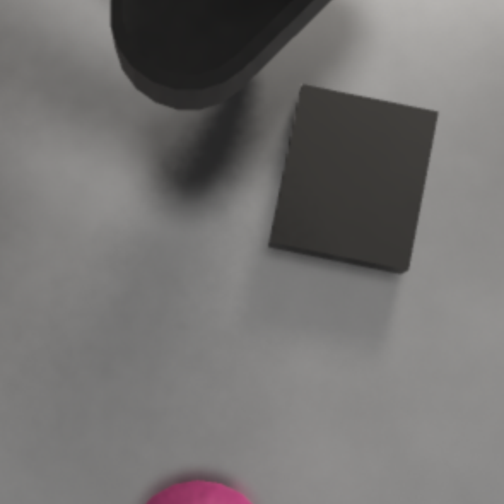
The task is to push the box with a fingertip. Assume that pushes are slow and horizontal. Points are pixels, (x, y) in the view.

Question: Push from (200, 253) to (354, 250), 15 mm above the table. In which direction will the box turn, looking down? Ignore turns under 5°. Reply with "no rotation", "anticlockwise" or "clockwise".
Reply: anticlockwise
